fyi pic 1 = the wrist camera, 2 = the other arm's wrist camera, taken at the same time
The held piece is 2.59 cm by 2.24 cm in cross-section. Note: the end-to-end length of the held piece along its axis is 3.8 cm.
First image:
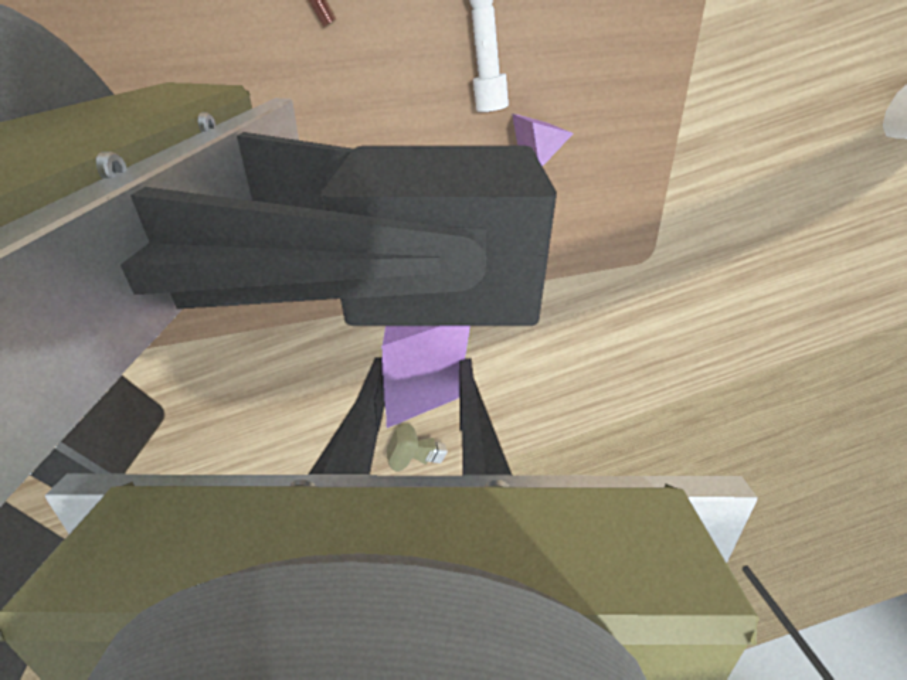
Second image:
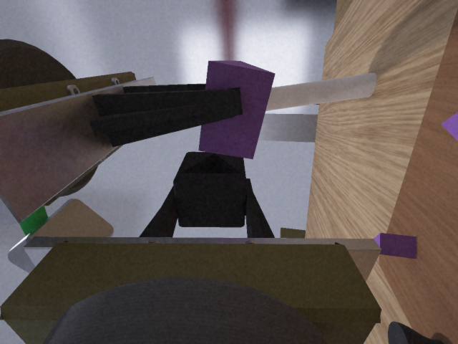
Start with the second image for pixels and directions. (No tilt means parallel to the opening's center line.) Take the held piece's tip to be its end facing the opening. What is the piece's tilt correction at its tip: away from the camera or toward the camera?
The tip needs 5° toward the camera.
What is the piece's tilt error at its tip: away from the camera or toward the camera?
The tip is off by 5° away from the camera.
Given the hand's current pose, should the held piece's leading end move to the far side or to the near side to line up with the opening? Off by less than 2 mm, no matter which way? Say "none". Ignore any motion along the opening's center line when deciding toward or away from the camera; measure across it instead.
Far side
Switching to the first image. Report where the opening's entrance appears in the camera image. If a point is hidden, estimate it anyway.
(443, 283)
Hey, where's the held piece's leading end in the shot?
(416, 312)
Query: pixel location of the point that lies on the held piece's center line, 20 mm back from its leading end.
(414, 360)
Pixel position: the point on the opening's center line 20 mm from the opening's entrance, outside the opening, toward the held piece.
(444, 349)
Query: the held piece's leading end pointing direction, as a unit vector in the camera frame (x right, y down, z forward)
[0.08, -0.69, -0.72]
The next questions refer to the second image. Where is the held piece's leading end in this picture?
(226, 148)
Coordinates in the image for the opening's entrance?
(212, 165)
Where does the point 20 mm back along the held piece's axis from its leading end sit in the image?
(233, 108)
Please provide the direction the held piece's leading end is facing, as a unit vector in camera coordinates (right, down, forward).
[-0.17, 0.83, 0.53]
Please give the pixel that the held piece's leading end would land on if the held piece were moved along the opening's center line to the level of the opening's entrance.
(226, 172)
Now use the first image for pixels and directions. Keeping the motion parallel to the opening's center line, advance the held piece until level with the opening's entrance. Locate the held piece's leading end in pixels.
(413, 267)
